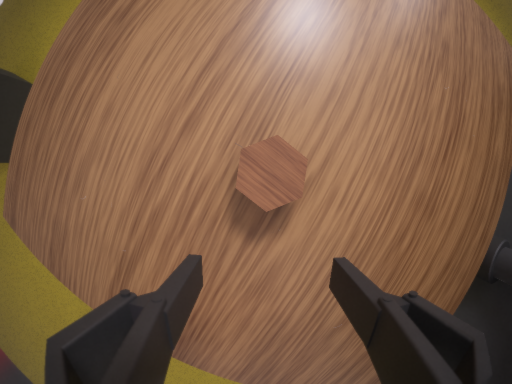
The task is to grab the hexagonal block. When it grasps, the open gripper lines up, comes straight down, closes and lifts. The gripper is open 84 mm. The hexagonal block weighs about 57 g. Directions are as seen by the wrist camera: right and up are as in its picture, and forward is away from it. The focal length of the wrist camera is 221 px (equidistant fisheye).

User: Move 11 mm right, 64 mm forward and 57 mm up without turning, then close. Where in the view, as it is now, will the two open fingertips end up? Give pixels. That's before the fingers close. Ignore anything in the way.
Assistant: [230, 184] and [322, 187]

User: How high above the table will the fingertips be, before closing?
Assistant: 24 mm

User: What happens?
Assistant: It's held firmly, and lifts cleanly.

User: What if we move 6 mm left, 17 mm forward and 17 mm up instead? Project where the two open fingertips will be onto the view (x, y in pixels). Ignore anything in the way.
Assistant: [199, 239] and [317, 242]

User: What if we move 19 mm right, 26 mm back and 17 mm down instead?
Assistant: [227, 315] and [369, 309]

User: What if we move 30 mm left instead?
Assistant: [159, 267] and [286, 275]

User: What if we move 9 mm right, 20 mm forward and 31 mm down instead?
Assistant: [223, 299] and [330, 298]

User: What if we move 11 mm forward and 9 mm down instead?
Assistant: [206, 277] and [325, 278]

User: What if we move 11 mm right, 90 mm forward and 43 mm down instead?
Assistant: [234, 279] and [311, 280]

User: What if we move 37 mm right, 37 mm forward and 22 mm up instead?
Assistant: [259, 228] and [358, 229]
